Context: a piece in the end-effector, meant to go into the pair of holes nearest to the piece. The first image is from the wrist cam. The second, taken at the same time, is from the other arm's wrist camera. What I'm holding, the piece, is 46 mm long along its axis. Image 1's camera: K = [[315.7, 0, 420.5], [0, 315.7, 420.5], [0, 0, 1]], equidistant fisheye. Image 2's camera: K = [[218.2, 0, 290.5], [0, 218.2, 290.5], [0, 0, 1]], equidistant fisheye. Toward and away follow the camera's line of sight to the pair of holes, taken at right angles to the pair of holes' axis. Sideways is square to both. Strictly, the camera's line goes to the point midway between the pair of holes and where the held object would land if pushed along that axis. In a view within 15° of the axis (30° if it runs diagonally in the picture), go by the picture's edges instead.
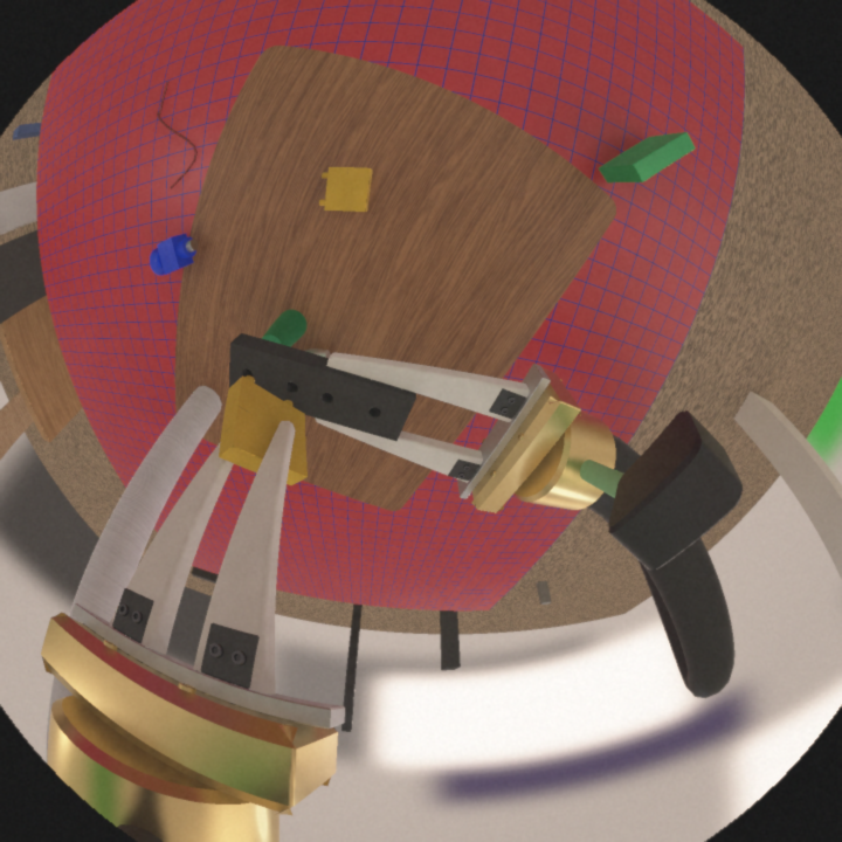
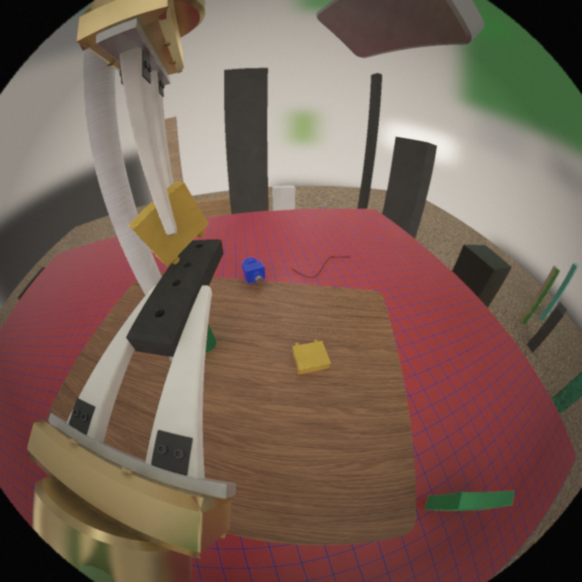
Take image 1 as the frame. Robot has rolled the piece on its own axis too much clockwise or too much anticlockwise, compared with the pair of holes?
clockwise
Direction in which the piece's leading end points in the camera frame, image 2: [0.18, 0.49, 0.85]

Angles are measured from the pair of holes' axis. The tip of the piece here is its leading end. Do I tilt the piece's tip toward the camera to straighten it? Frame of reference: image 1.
No.

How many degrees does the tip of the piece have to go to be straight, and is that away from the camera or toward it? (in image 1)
3°, away from the camera
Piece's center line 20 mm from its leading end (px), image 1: (266, 421)
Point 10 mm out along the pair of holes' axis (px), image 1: (262, 390)
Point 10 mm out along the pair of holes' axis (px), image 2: (191, 243)
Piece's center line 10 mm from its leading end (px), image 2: (182, 239)
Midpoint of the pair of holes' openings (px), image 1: (268, 381)
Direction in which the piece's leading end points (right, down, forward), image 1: [-0.23, -0.80, 0.55]
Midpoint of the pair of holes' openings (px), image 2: (193, 254)

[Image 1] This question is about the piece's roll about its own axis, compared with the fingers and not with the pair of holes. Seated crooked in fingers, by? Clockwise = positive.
-29°
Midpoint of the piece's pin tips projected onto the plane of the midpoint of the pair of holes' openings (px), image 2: (191, 256)
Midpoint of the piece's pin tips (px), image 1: (268, 391)
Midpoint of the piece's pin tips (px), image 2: (189, 248)

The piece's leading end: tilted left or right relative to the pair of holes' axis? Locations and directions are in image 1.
Left

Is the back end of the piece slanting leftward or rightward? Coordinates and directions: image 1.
It slants rightward.
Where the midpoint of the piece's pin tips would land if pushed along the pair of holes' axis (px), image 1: (274, 383)
